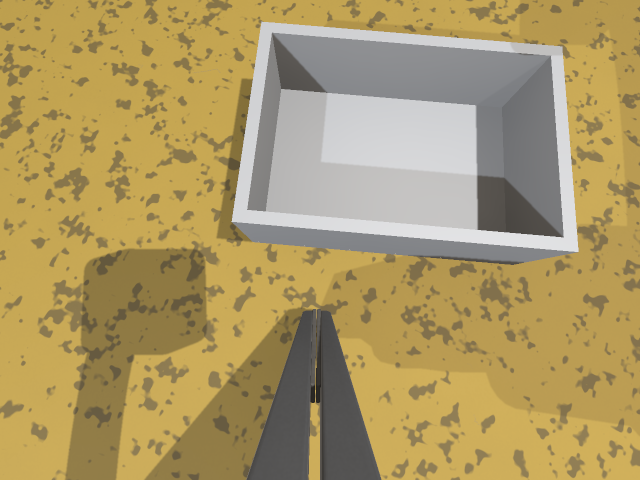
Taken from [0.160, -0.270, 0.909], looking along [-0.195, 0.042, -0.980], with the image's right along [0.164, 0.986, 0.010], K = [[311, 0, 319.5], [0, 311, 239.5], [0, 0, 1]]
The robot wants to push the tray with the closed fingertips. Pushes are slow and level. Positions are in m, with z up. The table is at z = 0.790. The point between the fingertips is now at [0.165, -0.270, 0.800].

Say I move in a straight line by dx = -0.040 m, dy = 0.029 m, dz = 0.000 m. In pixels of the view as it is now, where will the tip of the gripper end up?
[377, 194]

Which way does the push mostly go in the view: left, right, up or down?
up

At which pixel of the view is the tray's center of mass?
[393, 157]

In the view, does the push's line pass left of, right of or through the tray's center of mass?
Through it

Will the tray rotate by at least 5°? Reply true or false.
false

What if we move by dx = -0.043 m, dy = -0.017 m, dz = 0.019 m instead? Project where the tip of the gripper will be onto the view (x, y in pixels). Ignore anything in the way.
[238, 189]

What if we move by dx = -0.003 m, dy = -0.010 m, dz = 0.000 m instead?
[286, 313]
